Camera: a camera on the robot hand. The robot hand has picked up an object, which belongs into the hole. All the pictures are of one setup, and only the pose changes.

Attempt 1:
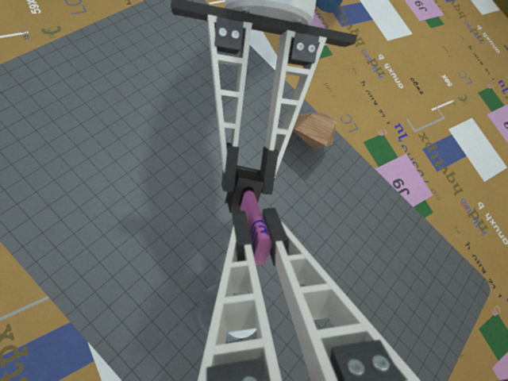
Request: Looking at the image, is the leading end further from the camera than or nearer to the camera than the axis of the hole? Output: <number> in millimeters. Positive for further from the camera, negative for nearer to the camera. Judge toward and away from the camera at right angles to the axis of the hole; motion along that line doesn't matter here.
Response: 0.4

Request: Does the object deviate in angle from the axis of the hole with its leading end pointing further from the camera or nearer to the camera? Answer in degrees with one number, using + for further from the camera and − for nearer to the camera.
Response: 0

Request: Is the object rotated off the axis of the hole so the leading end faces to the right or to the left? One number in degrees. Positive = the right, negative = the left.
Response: 0

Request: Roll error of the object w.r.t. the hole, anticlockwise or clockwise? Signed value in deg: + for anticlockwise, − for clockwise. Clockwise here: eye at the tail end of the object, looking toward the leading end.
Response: 0

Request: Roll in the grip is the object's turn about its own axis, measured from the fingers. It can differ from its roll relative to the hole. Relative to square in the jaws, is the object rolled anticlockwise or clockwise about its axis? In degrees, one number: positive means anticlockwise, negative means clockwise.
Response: -18

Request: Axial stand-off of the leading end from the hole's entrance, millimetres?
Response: 5.3 mm

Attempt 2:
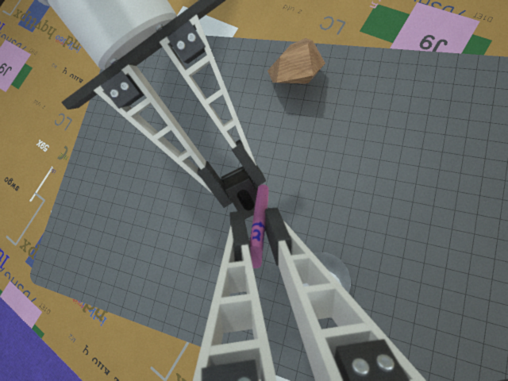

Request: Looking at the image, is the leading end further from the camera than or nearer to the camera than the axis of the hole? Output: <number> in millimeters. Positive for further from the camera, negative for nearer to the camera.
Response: -2.1

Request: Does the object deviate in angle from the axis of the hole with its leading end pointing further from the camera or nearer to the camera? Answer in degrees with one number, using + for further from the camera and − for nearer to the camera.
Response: -4

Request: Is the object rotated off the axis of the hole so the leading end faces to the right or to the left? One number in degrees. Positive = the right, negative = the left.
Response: 15

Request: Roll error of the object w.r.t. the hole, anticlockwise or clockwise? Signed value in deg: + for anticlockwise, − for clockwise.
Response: -26

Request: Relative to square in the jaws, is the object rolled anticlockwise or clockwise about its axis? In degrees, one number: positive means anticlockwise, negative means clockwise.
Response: -2

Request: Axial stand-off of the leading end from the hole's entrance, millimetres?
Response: 3.5 mm

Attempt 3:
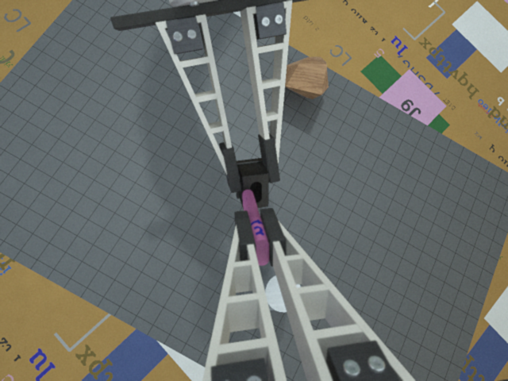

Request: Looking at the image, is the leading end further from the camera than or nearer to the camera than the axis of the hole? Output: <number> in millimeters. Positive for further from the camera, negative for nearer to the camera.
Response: 0.9

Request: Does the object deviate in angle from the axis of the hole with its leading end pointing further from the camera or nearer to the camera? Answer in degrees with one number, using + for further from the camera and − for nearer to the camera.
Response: 8

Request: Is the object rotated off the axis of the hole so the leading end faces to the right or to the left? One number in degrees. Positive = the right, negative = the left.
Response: 3

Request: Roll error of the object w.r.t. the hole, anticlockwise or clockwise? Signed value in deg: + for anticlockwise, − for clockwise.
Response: 0

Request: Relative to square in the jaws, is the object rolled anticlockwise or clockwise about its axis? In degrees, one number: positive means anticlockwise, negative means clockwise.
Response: 0

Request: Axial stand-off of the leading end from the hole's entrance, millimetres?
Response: 3.5 mm
